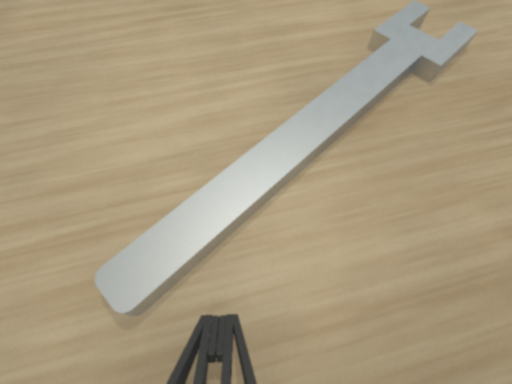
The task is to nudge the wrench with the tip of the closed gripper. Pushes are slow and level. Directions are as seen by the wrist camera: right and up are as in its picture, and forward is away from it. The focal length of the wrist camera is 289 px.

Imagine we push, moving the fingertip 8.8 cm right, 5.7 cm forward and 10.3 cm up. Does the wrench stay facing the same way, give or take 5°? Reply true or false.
true

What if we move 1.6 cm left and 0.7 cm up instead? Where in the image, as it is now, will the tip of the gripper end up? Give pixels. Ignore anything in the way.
(171, 297)
